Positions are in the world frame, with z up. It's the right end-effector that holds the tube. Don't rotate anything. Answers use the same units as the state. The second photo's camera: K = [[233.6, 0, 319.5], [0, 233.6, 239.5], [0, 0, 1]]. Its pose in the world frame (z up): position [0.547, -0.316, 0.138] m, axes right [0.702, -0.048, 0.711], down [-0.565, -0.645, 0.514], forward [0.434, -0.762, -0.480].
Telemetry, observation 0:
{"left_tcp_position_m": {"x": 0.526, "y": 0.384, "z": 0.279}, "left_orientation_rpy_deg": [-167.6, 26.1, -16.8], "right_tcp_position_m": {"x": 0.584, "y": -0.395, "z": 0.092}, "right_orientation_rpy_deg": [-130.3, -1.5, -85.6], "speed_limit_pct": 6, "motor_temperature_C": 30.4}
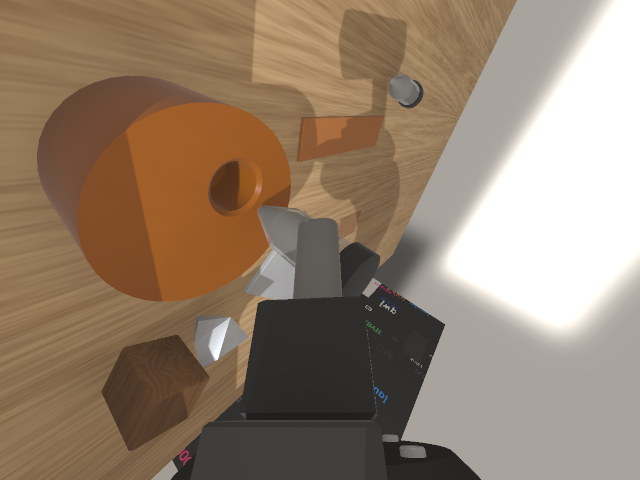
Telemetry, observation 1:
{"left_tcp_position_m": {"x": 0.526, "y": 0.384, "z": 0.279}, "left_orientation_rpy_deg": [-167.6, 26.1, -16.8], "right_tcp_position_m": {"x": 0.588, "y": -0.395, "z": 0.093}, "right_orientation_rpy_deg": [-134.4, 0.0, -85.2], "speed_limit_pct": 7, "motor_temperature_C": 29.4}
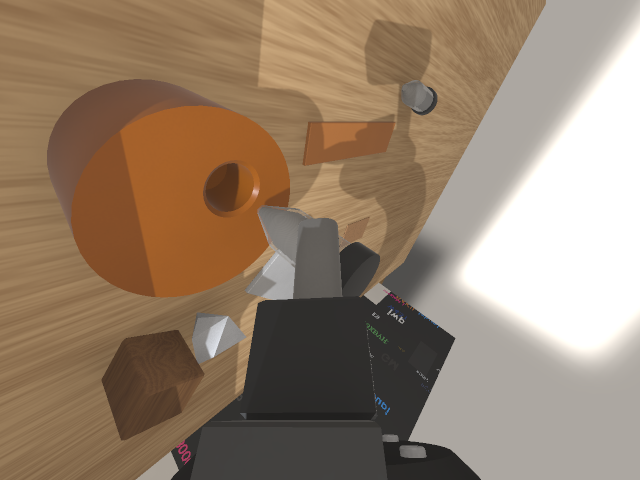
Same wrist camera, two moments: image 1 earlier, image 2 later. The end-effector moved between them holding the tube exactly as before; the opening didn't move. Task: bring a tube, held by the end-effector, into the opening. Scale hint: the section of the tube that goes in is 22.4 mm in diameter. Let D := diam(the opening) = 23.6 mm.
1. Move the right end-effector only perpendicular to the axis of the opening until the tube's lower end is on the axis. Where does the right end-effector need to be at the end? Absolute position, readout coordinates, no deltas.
{"x": 0.580, "y": -0.380, "z": 0.093}

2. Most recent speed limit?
7%

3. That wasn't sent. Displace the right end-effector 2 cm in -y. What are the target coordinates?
{"x": 0.588, "y": -0.415, "z": 0.093}
